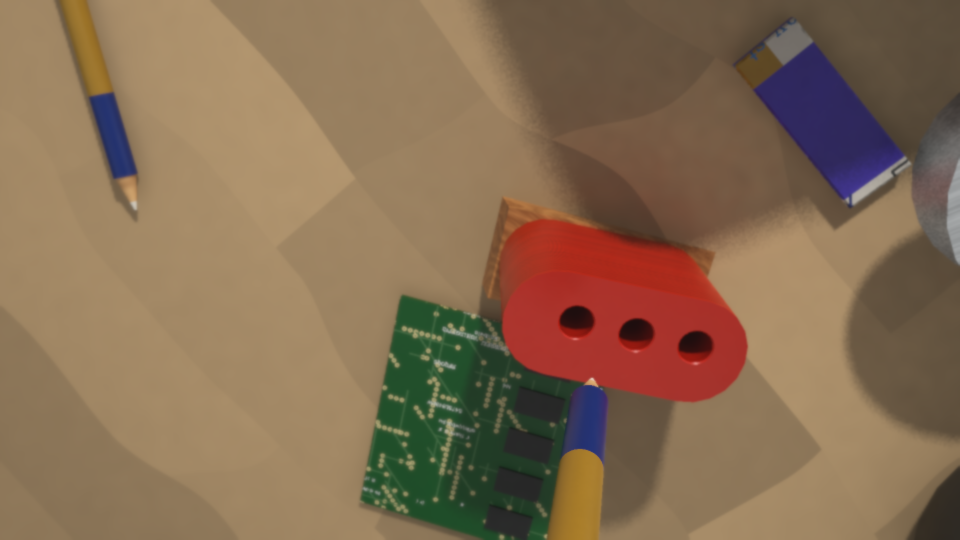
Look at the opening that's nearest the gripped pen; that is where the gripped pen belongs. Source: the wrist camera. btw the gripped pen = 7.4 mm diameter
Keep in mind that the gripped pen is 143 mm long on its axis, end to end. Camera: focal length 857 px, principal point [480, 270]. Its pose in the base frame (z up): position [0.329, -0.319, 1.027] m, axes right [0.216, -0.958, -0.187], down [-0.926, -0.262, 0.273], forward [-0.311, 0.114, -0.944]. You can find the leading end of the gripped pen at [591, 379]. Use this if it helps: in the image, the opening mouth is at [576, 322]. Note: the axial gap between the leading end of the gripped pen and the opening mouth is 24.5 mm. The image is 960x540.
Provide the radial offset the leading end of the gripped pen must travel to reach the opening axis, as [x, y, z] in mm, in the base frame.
[2.3, 1.2, 0.2]

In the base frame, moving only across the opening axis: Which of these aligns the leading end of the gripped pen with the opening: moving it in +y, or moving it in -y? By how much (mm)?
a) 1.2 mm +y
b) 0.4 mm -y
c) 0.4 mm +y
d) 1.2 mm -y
a
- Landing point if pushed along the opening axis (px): [579, 332]

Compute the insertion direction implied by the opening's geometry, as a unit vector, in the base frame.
[0.00, 0.19, -0.98]

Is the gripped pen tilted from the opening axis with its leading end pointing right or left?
Right

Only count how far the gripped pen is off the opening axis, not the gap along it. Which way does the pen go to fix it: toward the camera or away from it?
Toward the camera, 2.6 mm.

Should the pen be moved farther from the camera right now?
No
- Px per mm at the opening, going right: 4.4
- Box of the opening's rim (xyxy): [559, 306, 593, 338]
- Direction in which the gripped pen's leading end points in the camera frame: [0.17, -0.29, 0.94]

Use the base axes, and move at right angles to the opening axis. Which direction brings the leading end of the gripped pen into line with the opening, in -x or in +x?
+x
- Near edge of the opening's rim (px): [572, 307]
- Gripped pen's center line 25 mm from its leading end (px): [584, 438]

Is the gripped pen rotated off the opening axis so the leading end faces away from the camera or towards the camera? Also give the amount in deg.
4° away

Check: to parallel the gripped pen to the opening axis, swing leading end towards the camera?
Yes
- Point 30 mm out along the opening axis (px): [592, 380]
